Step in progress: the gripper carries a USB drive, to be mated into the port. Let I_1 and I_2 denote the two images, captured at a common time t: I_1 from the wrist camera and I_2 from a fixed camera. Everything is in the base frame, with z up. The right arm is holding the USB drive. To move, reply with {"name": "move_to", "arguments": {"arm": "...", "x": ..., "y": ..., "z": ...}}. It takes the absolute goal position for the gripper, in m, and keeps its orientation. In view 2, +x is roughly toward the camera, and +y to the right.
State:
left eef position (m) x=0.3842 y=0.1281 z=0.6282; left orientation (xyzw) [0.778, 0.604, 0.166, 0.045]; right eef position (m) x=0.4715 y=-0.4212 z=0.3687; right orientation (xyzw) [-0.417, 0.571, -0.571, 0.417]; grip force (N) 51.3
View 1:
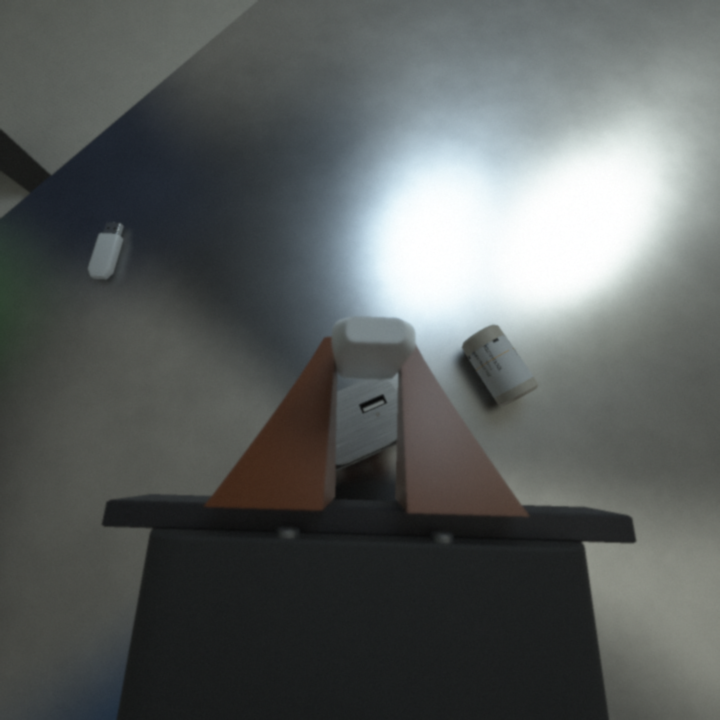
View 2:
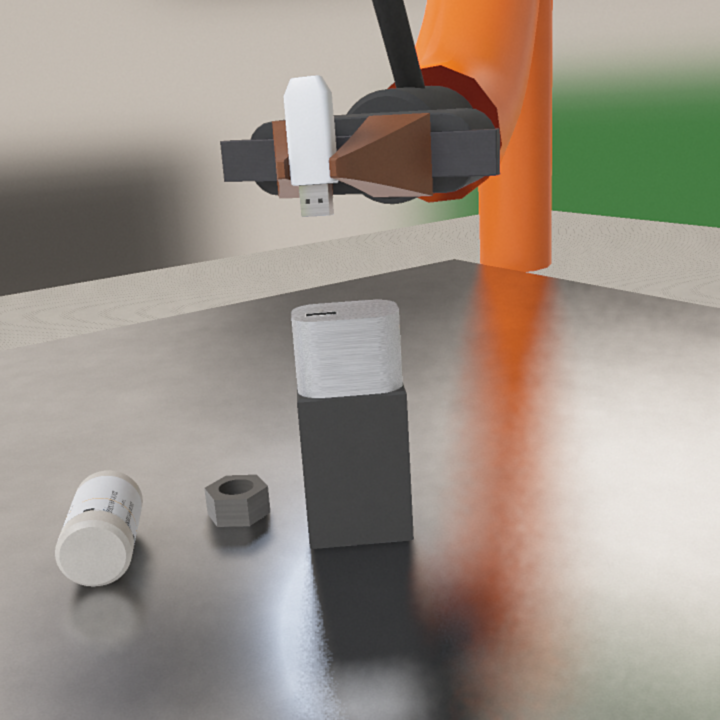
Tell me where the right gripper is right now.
x=0.4715 y=-0.4212 z=0.3687
